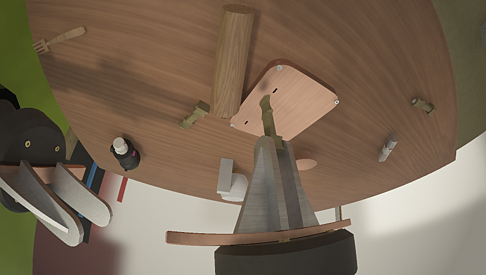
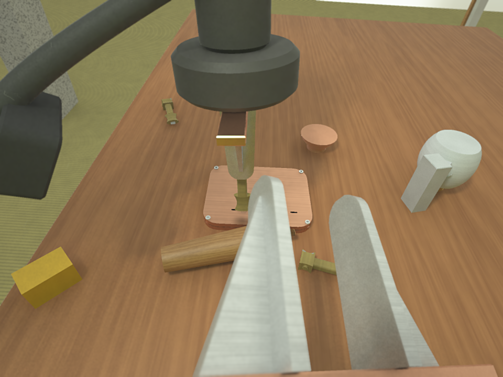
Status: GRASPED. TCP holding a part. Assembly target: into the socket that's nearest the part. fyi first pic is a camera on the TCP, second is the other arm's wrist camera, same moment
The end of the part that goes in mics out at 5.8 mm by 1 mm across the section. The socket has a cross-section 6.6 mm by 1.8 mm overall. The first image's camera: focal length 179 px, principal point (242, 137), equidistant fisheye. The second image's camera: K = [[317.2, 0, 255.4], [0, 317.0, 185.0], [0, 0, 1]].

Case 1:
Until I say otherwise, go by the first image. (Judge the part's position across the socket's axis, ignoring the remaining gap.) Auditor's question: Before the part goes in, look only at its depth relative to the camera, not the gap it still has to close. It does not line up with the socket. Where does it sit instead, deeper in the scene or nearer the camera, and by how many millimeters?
Deeper in the scene, 3.4 mm
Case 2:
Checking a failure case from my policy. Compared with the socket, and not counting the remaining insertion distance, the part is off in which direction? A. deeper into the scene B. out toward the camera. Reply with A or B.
A
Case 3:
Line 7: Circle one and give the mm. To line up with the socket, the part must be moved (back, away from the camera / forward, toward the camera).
Forward, toward the camera, 3.4 mm
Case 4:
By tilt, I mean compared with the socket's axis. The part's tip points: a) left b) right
a
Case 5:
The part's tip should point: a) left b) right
b
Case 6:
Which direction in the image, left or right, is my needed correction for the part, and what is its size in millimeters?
Right, 10.1 mm
